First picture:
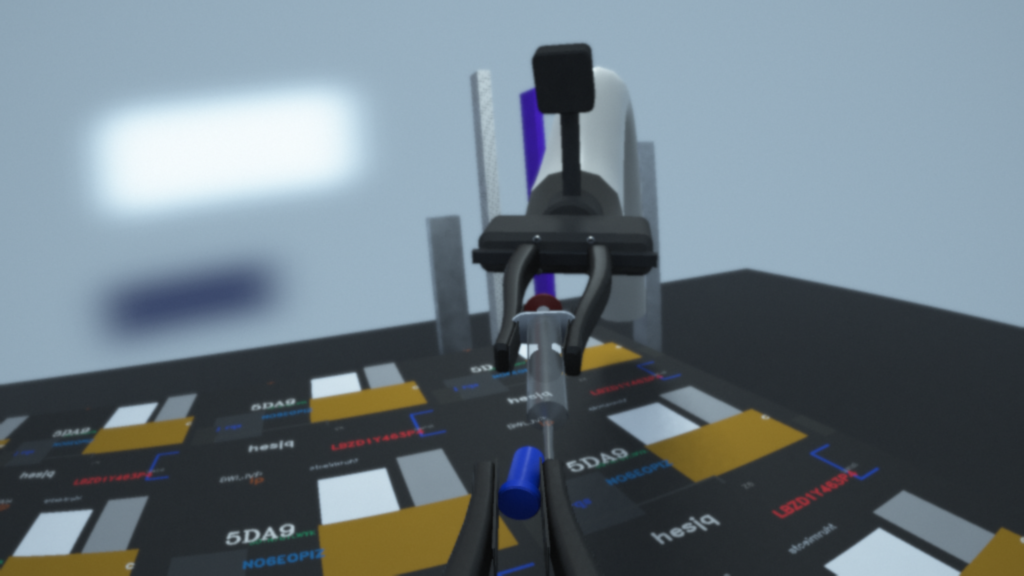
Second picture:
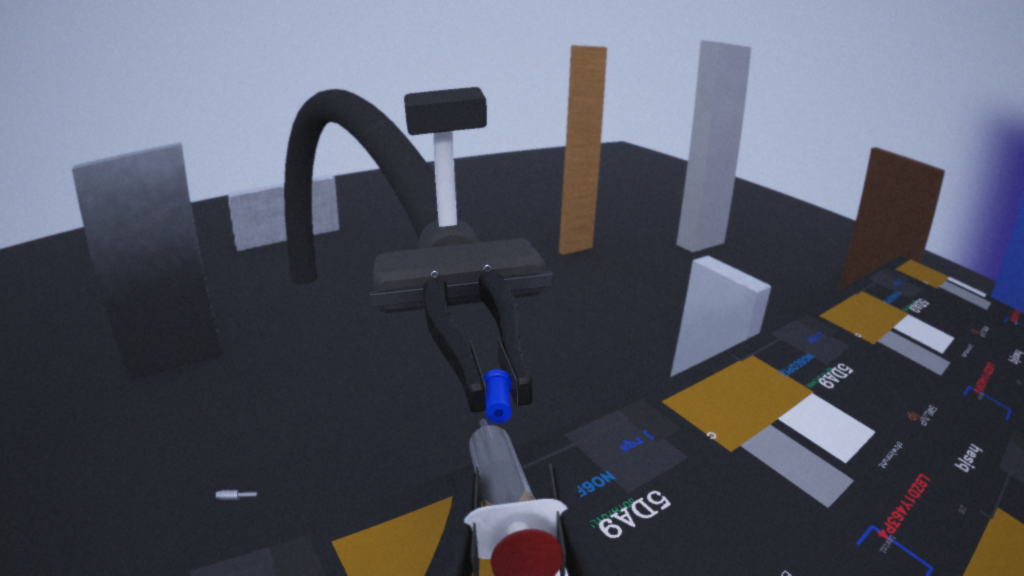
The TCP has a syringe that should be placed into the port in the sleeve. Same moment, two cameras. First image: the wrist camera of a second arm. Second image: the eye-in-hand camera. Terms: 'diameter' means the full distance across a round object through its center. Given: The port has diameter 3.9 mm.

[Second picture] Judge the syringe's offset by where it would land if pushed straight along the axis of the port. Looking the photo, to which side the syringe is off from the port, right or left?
Left
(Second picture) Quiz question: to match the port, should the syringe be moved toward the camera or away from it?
Toward it
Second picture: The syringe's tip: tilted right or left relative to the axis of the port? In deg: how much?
left, 7°
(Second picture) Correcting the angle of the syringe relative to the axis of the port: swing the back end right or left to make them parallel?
left
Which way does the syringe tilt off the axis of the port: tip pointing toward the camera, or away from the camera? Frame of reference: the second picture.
away
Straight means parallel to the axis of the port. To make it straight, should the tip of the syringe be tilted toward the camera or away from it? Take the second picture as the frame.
The tip should be tilted 14° toward the camera.
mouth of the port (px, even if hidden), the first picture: (529, 459)
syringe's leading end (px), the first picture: (549, 461)
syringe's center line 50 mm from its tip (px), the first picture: (545, 372)
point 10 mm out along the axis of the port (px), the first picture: (532, 444)
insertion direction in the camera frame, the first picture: [-0.16, 0.28, -0.95]
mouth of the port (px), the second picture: (498, 413)
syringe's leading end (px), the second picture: (482, 422)
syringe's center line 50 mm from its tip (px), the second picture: (500, 477)
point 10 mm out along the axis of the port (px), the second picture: (499, 427)
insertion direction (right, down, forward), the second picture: [-0.05, -0.38, 0.92]
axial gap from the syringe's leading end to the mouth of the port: 2.9 mm
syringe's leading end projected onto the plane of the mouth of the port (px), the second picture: (482, 418)
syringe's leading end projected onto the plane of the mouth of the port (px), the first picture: (548, 465)
